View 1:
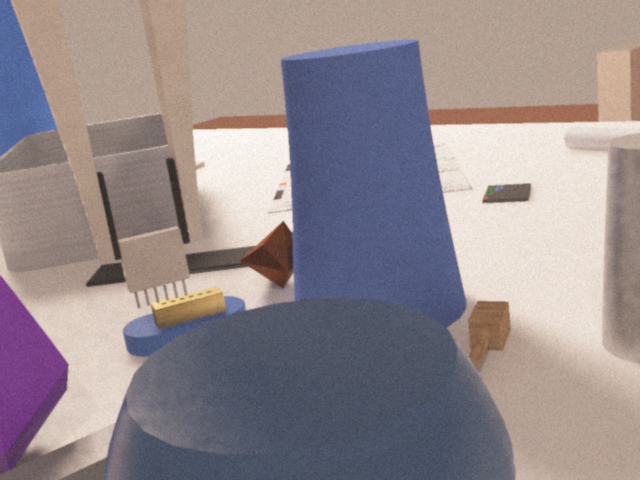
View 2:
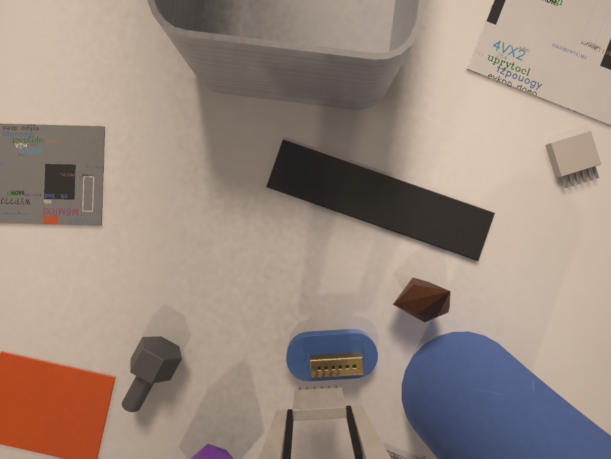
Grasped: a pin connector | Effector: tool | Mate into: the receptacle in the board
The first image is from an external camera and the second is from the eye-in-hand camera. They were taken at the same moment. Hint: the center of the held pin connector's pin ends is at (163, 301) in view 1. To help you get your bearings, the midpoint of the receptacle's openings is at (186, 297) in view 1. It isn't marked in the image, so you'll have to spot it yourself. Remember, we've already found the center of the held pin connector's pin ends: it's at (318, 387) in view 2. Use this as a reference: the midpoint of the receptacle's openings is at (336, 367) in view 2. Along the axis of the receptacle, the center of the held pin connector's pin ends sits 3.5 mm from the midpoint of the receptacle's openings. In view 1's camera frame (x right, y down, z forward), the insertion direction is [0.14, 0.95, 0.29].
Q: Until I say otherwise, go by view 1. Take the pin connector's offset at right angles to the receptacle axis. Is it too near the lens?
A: Yes
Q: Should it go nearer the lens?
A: No
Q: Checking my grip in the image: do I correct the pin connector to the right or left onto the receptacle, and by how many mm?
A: Right, 8.7 mm
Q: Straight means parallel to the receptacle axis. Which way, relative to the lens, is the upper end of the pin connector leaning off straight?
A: Away from the lens
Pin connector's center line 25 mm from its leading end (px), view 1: (148, 235)
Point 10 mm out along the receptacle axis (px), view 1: (181, 272)
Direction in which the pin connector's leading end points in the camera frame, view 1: [0.15, 0.95, 0.27]
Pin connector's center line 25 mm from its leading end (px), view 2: (319, 413)
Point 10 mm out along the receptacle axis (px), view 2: (338, 376)
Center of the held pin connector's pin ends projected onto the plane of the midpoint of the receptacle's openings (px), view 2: (317, 384)
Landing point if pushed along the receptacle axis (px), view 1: (164, 310)
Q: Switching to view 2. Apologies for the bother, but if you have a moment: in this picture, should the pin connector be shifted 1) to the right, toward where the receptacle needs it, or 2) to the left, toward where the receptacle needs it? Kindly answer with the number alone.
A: 1
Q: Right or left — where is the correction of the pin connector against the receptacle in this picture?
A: Right
